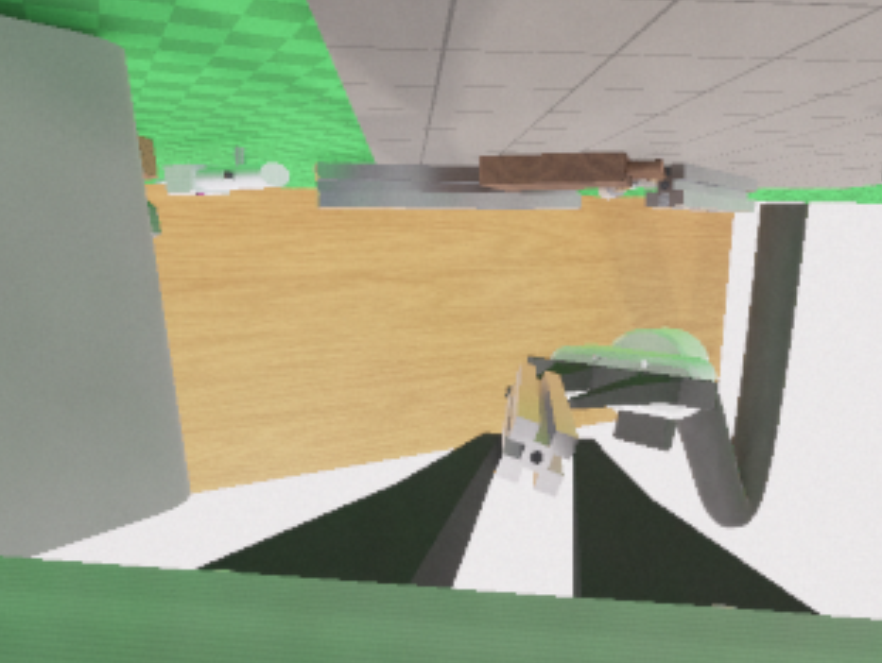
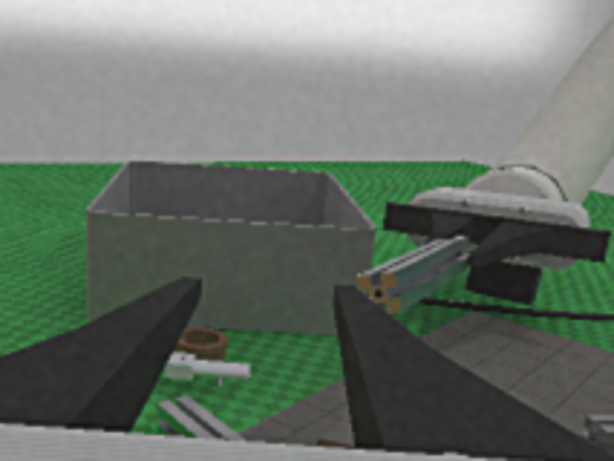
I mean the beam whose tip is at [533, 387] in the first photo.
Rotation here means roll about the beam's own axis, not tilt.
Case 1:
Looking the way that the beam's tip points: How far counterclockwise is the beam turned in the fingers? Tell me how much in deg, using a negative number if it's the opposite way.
-18
